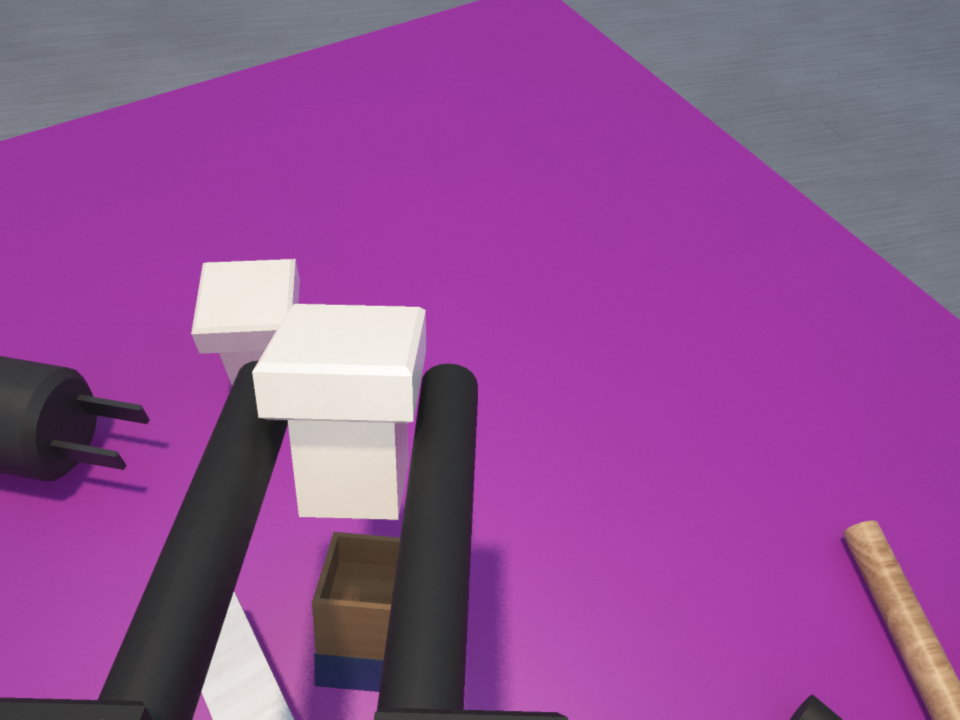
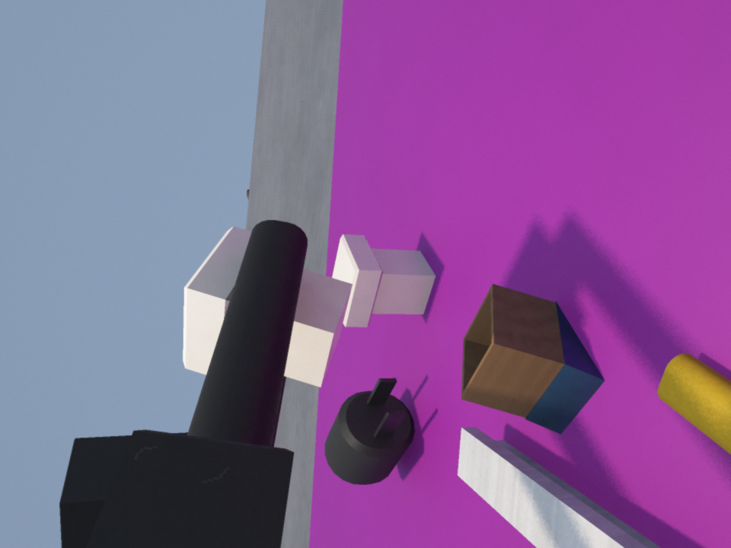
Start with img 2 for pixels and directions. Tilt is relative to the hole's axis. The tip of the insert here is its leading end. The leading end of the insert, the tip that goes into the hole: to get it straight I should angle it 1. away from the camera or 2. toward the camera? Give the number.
1
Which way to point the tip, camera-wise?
Away from the camera.
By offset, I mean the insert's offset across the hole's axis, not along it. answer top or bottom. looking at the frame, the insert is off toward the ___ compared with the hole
bottom
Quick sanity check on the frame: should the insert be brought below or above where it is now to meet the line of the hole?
Above
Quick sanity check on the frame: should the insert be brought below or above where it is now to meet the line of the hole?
Above
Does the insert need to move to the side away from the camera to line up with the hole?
Yes
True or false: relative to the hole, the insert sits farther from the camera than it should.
False
